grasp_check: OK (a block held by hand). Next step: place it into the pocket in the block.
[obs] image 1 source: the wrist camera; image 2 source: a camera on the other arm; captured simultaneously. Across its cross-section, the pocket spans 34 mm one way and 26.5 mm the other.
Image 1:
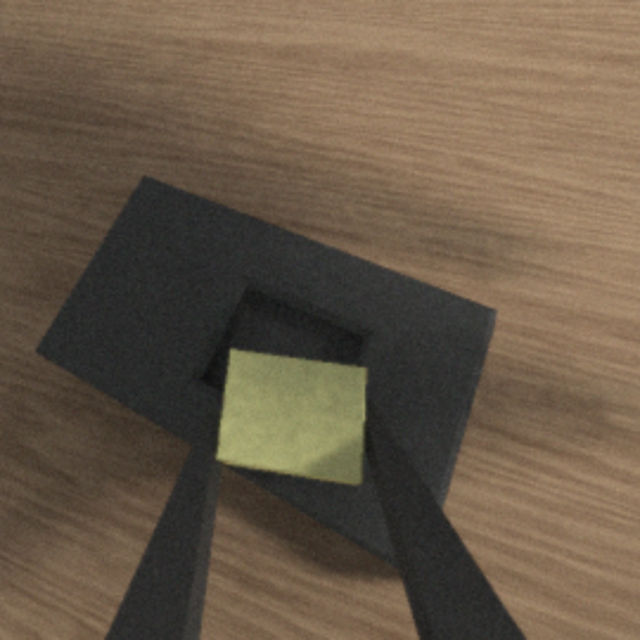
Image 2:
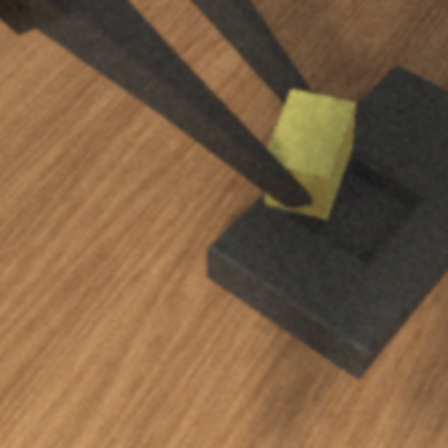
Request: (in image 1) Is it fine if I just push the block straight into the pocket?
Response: No. Tilt the block's top 10° left and 6° up in the image, pivoting on its leading end. Turn it 19° clockwise, as seen from its top. Shift the block 5.0 mm left and 17.4 mm up in the image. Then slide it straight in.

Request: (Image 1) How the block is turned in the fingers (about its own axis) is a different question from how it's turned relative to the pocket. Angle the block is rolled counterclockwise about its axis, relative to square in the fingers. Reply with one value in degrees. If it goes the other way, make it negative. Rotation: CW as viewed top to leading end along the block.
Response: -11

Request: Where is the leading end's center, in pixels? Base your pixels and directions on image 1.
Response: (293, 422)

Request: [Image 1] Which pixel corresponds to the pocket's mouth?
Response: (280, 357)

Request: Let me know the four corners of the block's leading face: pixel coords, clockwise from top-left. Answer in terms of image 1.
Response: (238, 366), (357, 383), (353, 484), (226, 463)

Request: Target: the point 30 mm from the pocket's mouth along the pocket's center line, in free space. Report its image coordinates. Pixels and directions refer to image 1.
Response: (253, 319)

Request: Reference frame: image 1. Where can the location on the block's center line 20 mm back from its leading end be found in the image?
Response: (292, 413)

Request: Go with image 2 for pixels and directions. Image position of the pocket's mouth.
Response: (360, 204)

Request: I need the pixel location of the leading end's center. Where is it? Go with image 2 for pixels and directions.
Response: (309, 175)

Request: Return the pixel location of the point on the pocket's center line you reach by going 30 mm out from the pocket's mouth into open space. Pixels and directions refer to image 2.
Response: (378, 136)

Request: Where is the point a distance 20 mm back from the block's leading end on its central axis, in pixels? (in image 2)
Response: (309, 136)

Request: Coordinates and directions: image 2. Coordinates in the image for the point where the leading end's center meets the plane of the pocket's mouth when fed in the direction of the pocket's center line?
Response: (303, 207)

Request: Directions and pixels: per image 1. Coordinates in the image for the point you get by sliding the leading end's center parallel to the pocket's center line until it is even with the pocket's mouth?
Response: (304, 435)

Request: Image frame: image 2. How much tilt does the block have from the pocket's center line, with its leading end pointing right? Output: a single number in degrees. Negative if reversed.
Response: 5

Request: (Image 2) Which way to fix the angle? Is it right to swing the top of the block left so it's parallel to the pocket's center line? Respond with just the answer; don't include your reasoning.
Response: no
